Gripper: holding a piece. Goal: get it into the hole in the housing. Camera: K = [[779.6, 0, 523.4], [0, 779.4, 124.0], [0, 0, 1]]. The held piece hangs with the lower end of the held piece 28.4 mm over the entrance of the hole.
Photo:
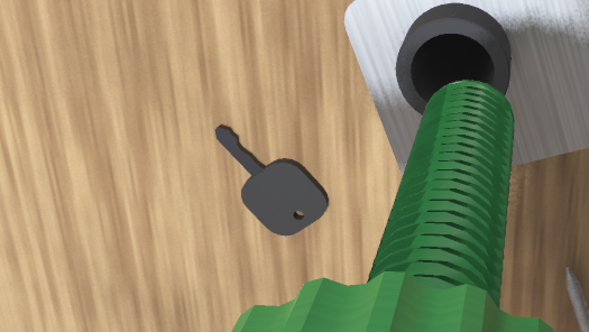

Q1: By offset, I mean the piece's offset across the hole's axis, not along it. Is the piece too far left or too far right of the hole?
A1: right
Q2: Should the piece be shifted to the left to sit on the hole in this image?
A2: Yes
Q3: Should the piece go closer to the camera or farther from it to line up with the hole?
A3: Farther
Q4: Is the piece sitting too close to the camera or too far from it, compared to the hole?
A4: Too close
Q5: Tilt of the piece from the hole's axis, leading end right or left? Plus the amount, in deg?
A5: right, 1.0 degrees
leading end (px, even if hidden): (469, 120)
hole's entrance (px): (452, 73)
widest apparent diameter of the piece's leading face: 84 px
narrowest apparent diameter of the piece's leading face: 76 px
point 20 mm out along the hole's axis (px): (445, 105)
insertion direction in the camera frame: [0.00, -0.42, 0.91]
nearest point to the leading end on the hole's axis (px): (441, 121)
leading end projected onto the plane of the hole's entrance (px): (477, 73)
